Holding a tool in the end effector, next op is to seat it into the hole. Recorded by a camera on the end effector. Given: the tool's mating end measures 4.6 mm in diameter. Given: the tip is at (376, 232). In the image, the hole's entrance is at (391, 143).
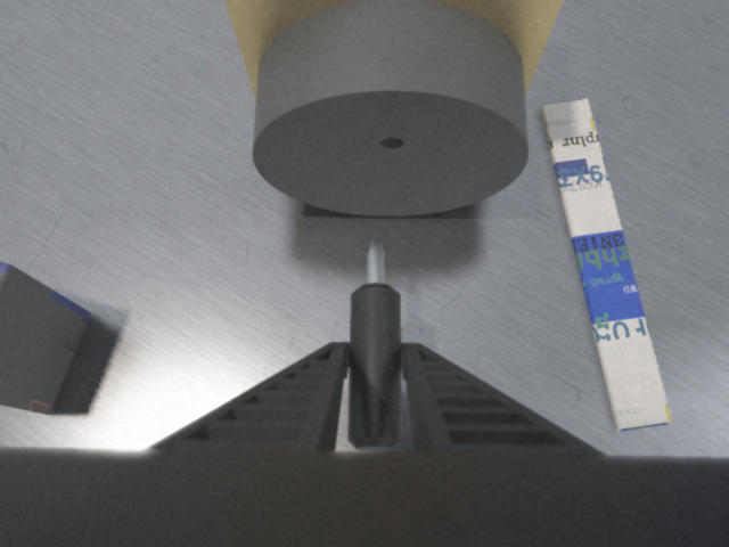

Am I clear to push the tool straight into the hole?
Not yet. Swing the tool's back end 4° away from the camera, pivoting on its tip. Shift the tool 4.1 mm right and 11.7 mm toward the camera. Then push it straight in.
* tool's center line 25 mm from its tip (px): (375, 318)
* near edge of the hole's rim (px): (392, 137)
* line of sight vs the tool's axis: 65°
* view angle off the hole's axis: 62°
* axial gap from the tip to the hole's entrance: 20.8 mm
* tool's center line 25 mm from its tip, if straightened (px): (375, 320)
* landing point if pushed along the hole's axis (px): (376, 163)
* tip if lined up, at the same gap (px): (391, 216)
